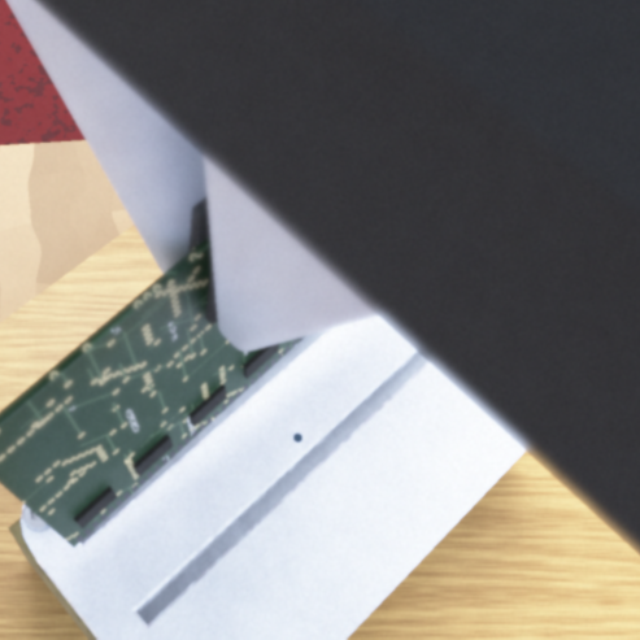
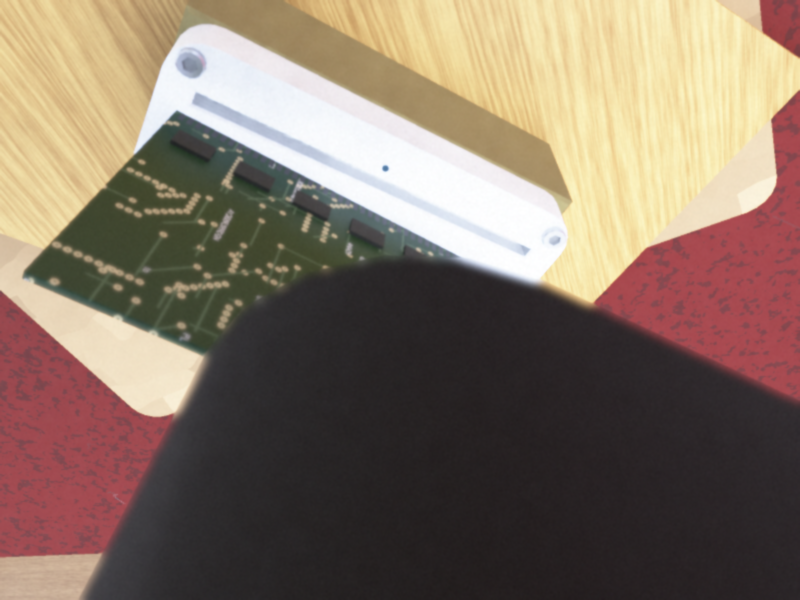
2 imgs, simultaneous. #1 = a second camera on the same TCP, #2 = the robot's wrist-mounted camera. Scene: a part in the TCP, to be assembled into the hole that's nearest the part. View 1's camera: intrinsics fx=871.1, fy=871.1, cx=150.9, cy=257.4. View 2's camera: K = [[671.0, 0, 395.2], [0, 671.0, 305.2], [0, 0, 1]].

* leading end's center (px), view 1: (248, 383)
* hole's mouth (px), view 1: (248, 388)
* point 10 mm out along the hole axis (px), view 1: (253, 371)
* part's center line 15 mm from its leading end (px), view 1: (247, 357)
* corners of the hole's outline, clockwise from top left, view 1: (74, 528), (387, 259), (398, 269), (84, 541)
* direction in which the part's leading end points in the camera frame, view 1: [0.11, 0.46, 0.88]
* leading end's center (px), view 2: (360, 207)
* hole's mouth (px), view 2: (376, 183)
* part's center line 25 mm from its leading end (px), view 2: (349, 261)
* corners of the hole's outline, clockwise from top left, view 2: (198, 93), (529, 248), (522, 257), (193, 106)
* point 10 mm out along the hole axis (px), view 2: (376, 204)
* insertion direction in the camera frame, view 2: [-0.02, -0.66, 0.75]
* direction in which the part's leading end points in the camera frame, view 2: [0.06, -0.58, 0.81]
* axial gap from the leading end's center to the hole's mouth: 11.6 mm
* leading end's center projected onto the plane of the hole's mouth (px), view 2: (361, 183)
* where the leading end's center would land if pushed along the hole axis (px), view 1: (243, 403)
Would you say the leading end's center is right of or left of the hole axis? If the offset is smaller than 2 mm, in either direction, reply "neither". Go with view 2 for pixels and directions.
left
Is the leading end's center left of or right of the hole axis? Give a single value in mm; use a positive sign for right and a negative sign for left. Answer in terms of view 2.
-3.7
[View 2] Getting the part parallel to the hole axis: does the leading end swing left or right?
left
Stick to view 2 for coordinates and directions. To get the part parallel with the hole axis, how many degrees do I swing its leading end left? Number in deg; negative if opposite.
5
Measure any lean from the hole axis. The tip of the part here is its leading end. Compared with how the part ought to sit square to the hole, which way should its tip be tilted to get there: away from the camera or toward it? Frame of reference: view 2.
Toward it
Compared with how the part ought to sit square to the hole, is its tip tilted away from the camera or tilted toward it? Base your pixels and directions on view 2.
Away from the camera
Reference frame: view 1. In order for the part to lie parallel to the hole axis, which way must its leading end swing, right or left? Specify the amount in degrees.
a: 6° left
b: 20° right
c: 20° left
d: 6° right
a
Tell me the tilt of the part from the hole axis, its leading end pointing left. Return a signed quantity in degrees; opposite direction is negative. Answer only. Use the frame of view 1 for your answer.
-6
